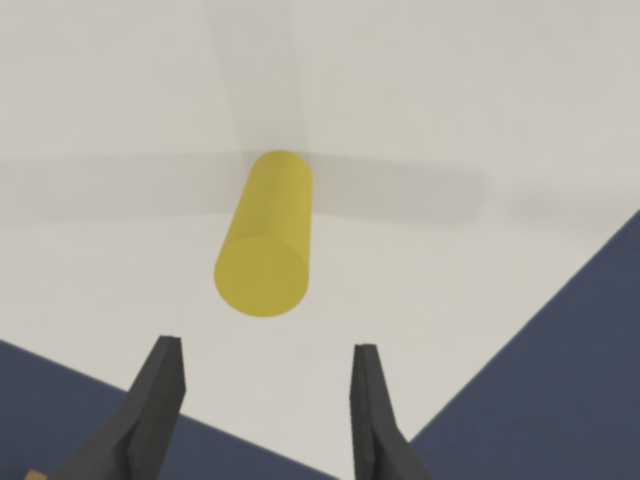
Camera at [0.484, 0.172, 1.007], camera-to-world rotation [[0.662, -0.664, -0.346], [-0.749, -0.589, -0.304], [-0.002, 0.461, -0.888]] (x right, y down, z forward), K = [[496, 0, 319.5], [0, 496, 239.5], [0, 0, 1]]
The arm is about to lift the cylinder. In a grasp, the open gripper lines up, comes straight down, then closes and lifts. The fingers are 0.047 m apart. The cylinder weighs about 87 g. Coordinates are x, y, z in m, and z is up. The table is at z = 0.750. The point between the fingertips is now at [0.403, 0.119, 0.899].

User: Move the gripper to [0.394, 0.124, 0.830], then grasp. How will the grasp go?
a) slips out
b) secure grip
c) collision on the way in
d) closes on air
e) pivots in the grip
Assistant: b

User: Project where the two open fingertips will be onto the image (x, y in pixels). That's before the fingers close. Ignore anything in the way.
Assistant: [203, 252] and [319, 257]

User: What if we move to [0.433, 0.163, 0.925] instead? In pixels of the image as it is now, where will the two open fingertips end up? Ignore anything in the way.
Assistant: [48, 242] and [300, 253]

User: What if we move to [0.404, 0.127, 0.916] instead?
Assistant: [141, 389] and [333, 397]
